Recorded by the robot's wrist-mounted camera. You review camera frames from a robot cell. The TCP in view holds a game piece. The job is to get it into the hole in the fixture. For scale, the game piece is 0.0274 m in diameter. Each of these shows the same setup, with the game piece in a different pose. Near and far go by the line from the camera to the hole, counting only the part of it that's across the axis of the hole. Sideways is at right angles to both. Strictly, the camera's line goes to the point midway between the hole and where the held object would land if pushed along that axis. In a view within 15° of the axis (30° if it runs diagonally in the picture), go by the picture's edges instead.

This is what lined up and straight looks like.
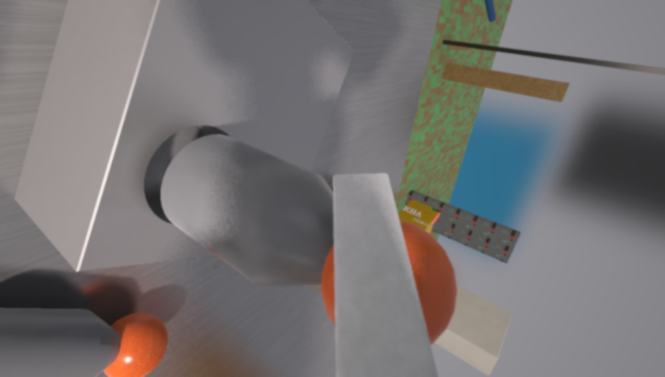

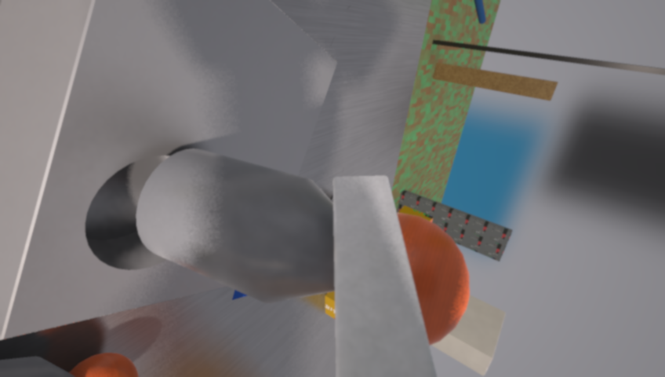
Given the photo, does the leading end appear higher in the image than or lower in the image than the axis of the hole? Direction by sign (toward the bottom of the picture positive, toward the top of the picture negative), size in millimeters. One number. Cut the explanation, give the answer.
-6.0
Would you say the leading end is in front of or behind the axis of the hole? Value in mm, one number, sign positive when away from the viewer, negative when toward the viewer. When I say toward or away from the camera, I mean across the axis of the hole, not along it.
2.5
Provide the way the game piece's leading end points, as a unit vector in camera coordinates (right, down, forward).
[-0.90, -0.25, 0.35]

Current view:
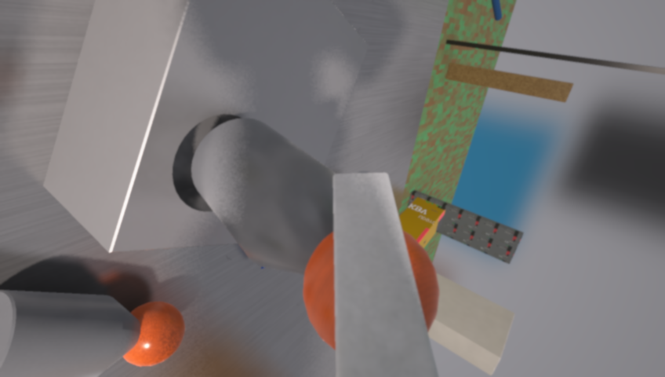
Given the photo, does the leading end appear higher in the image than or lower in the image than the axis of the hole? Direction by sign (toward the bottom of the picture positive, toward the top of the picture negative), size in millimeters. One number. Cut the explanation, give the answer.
-2.7
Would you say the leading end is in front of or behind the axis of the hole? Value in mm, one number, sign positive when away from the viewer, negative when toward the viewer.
2.6
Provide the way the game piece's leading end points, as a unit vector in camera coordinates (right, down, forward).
[-0.62, -0.47, 0.62]

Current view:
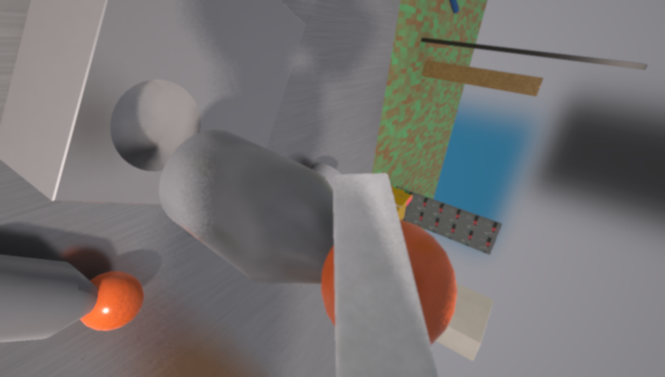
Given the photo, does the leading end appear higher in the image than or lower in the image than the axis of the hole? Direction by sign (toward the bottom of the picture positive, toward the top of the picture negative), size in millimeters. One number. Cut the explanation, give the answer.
7.9
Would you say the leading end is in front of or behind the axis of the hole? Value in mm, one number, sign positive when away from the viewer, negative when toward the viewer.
-1.7
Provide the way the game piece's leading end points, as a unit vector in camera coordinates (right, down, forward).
[-0.79, -0.38, 0.48]

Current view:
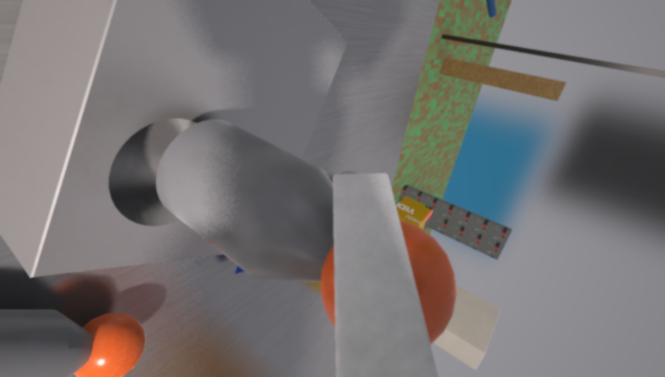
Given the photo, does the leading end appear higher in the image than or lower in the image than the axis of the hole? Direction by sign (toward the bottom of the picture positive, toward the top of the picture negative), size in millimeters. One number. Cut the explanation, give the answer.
-5.7
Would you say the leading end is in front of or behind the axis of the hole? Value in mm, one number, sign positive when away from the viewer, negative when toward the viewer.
3.6
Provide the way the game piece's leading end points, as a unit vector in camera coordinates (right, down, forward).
[-0.79, -0.42, 0.45]

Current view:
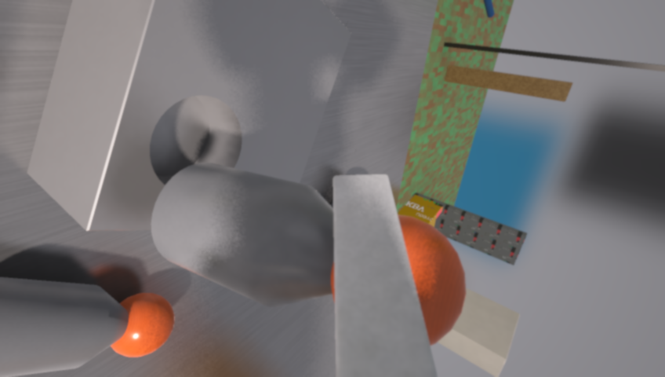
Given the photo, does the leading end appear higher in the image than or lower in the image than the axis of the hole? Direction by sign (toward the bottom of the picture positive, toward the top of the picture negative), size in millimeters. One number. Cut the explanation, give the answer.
16.1
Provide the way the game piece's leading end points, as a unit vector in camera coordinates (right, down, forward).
[-0.87, -0.20, 0.45]
